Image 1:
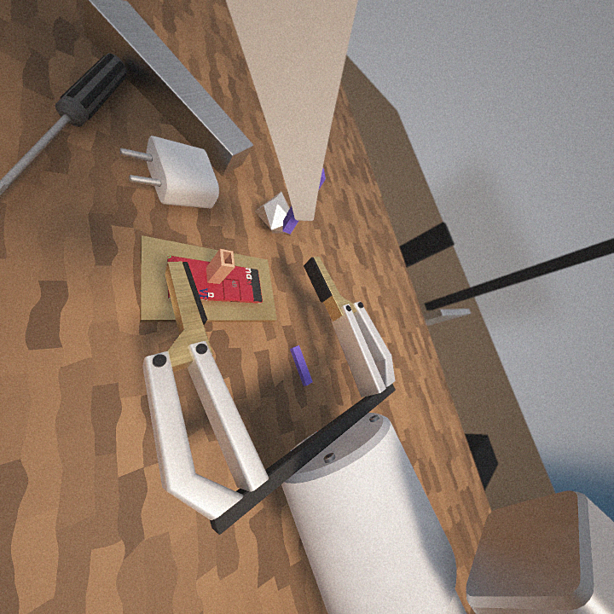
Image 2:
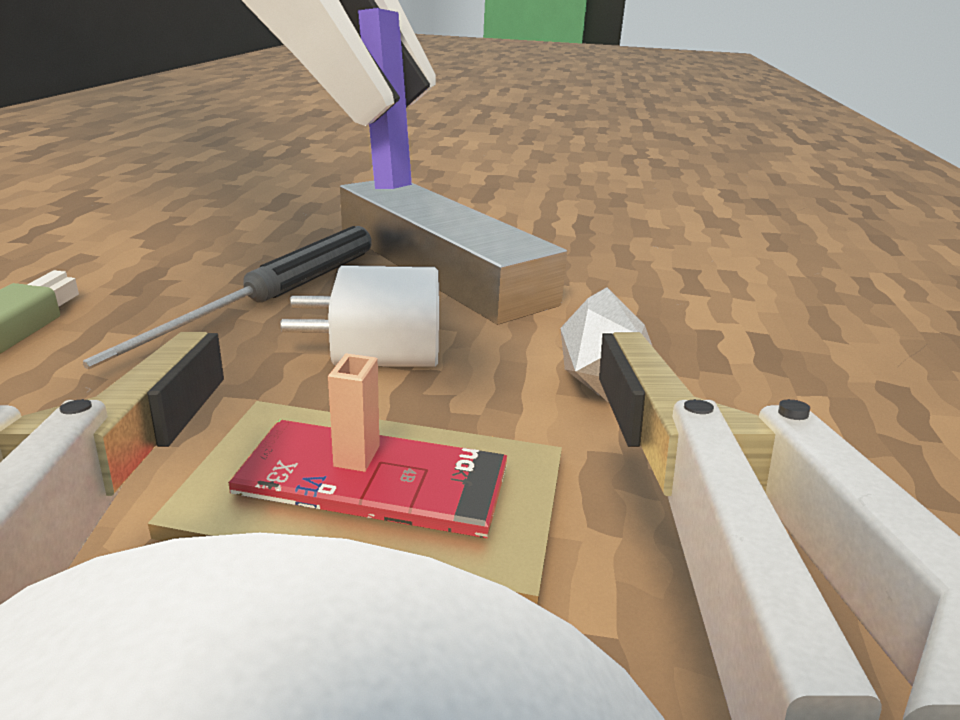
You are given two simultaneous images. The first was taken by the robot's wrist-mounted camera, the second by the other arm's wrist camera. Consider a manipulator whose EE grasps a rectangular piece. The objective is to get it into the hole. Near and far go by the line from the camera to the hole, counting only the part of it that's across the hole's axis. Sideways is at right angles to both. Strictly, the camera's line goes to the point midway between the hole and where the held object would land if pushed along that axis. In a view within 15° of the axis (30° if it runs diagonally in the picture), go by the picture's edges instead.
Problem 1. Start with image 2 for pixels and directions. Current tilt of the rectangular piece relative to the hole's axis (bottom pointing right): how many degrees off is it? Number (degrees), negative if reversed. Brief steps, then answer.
Bottom at [393, 186]
30 mm back along its center line: [379, 19]
If it were straight, that would be at [392, 18]
The difference has a component of 11.7 px left
At about 5.61 px/mm, that's 11.7 / 5.61 = 2.1 mm
Its rear end leans asin(2.1 / 30) = 4° that way, so its bottom points right
So: 4
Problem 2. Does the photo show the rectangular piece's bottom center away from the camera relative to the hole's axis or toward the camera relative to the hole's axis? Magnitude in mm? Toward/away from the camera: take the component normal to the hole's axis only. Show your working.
Image 2: bottom at [393, 186], hole at [353, 365]
Image 1: bottom at [286, 227], hole at [227, 257]
Let g be the gap along the axis, d the offset away from image 2's camera, and s the offset to the right in image 2
s ≈ 9.5 mm
In image 2 it looks 34.7 mm out along the axis: 0.87 g + 0.49 d - 0.02 s = 34.7
In image 1 it looks 12.1 mm across the axis (right is positive): -0.82 d + 0.57 s = 12.1
Solving: g = 44.7 mm, d = -8.2 mm
So: toward, 8.2 mm
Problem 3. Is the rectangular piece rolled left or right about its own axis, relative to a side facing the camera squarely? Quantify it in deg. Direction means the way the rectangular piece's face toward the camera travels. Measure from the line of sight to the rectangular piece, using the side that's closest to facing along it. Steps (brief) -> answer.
Across its bottom, its midline runs from [384, 186] to [402, 186]
Square to the camera, that would run from [383, 187] to [404, 186]
So it's rolled about 31° left
So: left, 31 degrees
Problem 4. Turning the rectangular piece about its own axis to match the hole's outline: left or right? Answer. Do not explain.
right
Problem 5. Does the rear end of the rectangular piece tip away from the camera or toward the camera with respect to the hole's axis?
away
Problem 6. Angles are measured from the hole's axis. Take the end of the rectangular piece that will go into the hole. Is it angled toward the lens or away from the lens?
Toward the lens
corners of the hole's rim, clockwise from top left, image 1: [222, 251], [231, 252], [232, 264], [224, 263]
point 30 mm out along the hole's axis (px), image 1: [250, 230]
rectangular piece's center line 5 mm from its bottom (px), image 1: [290, 220]
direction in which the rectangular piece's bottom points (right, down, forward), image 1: [-0.49, 0.46, 0.74]
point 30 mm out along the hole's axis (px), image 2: [348, 243]
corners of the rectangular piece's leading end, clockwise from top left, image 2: [374, 189], [393, 184], [411, 184], [393, 188]
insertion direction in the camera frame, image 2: [-0.04, 0.88, 0.47]
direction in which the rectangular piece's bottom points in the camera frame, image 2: [0.05, 0.95, 0.32]
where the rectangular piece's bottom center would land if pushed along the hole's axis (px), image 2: [395, 382]
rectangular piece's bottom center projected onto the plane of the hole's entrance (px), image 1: [246, 267]
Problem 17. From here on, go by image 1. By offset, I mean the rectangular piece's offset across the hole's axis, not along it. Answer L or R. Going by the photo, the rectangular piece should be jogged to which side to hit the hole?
L
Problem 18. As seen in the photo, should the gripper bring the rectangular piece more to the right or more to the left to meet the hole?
It should bring it more to the left.
